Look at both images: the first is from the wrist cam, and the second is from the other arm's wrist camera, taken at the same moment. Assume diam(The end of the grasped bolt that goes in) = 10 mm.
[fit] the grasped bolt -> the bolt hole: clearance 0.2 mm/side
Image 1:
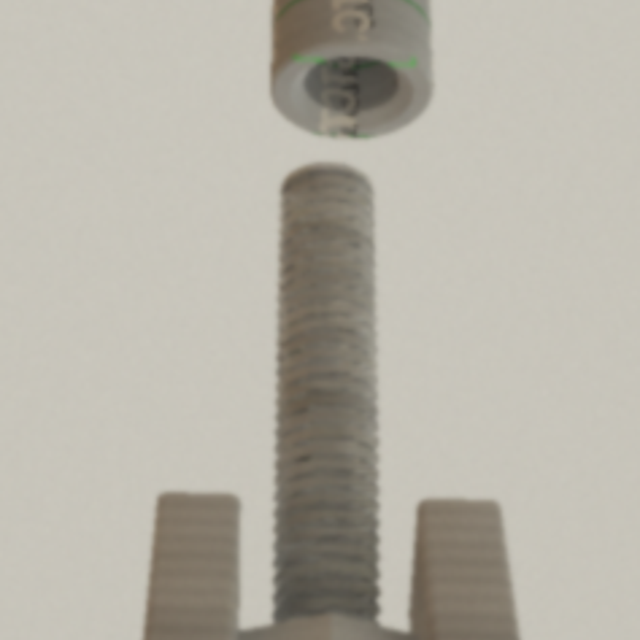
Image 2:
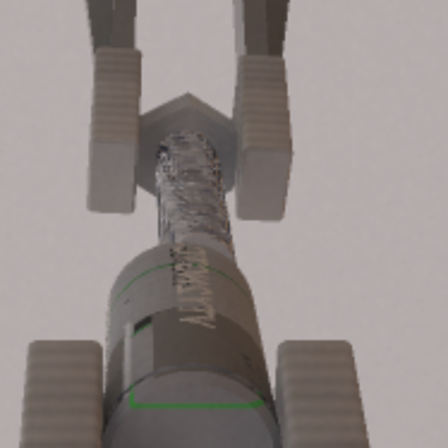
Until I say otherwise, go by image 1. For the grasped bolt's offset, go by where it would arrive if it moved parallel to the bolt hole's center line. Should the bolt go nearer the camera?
No
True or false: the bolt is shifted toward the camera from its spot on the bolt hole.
True
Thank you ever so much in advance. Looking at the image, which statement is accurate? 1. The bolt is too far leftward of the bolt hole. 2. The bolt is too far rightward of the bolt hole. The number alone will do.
1
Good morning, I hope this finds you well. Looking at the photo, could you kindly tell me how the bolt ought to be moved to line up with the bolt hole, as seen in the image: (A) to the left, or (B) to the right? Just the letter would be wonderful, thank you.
B
